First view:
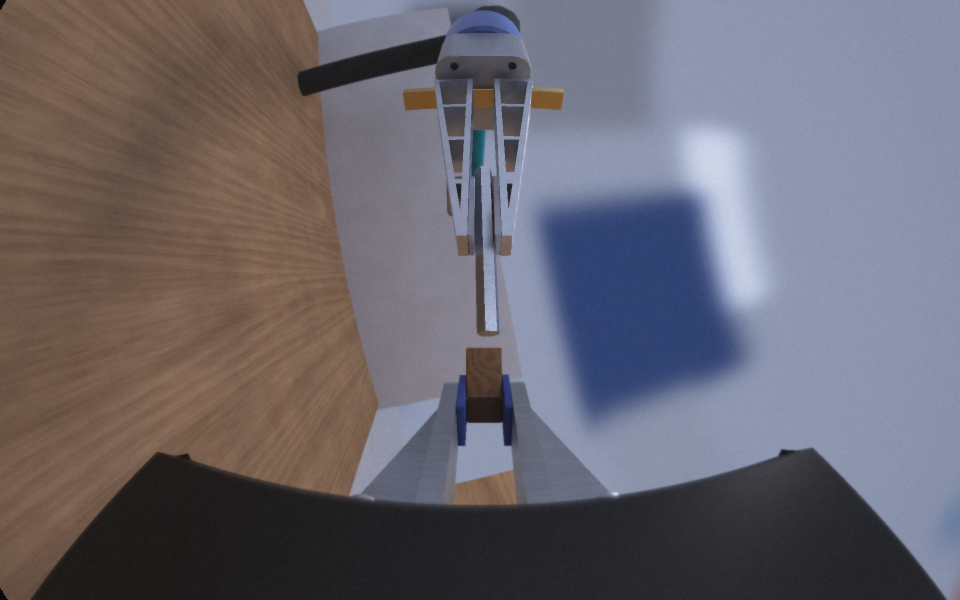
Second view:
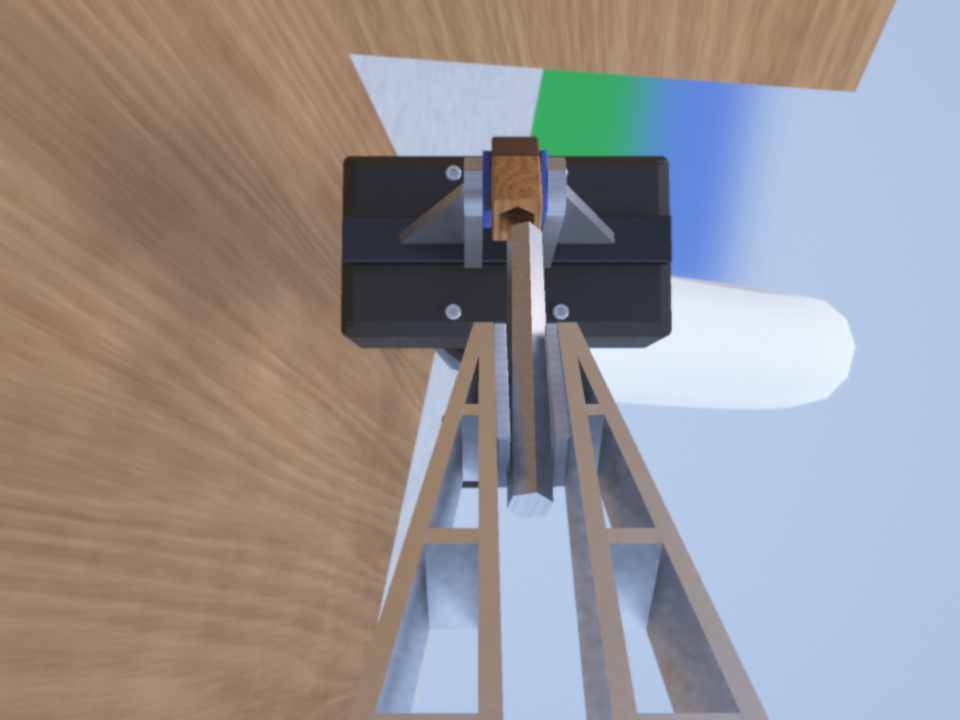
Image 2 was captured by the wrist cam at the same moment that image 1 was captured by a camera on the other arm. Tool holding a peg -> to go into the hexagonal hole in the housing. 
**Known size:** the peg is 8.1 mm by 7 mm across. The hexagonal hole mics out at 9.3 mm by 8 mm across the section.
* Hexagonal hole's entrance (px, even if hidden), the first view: [484, 350]
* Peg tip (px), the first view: [488, 333]
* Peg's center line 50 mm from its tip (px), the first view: [484, 212]
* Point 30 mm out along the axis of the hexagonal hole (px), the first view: [483, 266]
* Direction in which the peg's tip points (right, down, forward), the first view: [0.03, 0.93, -0.37]
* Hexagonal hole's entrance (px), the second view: [516, 221]
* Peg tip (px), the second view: [524, 235]
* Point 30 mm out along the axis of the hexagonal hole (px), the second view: [520, 319]
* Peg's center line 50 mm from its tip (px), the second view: [527, 404]
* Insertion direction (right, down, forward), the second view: [0.00, -0.78, 0.63]
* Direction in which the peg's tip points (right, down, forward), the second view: [0.02, -0.73, 0.69]
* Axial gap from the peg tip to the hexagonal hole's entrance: 5.9 mm
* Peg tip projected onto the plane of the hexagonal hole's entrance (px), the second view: [523, 217]
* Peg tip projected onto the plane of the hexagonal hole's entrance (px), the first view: [488, 350]
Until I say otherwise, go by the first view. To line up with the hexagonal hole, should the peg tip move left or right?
Left
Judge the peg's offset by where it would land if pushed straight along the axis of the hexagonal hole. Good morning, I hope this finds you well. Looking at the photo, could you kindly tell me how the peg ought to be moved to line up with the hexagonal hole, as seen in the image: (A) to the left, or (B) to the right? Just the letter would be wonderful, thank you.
A
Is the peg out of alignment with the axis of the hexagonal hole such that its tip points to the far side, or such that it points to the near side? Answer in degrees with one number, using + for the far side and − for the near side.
-5
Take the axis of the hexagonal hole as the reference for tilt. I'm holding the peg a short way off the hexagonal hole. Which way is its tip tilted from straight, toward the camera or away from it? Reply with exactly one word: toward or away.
toward
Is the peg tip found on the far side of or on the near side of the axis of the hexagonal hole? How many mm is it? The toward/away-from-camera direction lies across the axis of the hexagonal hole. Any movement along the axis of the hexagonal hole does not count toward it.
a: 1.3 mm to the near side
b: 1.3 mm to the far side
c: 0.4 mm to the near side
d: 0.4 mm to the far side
b
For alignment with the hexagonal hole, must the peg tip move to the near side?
Yes
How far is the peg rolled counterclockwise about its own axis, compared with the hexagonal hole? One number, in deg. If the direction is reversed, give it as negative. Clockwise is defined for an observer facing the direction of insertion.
-13
